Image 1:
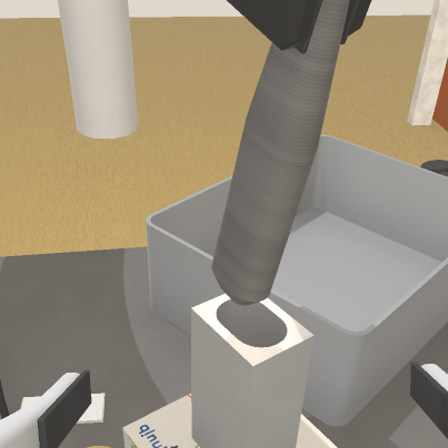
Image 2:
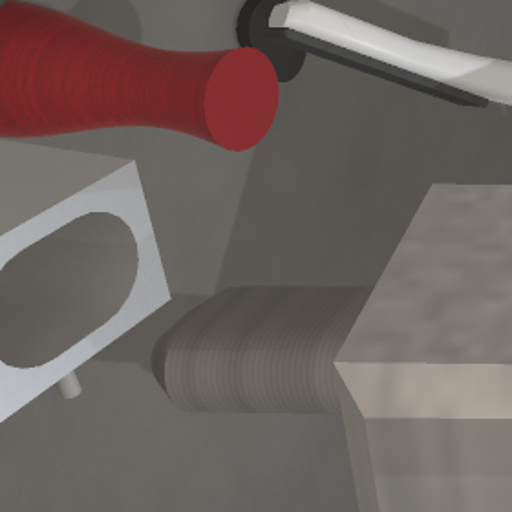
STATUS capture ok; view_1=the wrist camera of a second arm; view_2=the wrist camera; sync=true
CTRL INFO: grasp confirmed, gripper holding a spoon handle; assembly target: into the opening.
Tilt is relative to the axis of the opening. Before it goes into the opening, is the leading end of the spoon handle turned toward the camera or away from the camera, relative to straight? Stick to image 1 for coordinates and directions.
away
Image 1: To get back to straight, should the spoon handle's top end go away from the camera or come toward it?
Away
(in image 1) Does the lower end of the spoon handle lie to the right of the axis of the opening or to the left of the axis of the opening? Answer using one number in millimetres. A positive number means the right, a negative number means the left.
-3.9
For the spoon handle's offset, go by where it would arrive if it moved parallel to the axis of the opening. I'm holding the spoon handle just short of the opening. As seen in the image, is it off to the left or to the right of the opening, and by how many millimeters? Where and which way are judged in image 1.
To the left, 3.9 mm
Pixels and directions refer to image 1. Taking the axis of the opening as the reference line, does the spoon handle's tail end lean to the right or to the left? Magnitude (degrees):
Right, 10°
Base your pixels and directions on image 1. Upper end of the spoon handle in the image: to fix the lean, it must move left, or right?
left
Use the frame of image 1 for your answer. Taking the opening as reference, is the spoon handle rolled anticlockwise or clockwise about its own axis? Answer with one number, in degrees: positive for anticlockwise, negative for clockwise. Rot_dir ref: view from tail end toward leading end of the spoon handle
0
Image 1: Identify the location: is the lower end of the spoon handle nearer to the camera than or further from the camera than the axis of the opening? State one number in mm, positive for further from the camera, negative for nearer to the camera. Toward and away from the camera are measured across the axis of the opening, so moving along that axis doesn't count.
-4.8
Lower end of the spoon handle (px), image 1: (236,291)
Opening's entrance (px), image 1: (251,321)
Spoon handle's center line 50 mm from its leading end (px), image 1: (296,79)
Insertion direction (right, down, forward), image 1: [-0.04, 0.79, 0.62]
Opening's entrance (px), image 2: (66,287)
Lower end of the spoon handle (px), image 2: (180,347)
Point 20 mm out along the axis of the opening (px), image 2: (217,317)
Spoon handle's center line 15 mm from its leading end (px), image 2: (305,347)
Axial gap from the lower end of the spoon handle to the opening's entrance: 12.6 mm
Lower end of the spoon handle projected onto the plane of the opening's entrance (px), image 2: (88,328)
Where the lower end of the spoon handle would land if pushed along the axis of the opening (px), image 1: (234,333)
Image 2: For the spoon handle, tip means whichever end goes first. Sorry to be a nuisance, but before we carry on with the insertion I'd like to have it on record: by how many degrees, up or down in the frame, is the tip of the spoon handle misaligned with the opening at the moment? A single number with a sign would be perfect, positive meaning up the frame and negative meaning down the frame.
-10°
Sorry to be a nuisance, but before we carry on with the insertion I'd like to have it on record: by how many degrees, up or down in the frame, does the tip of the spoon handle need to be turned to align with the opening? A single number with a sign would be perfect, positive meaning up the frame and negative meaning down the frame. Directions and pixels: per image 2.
+10°
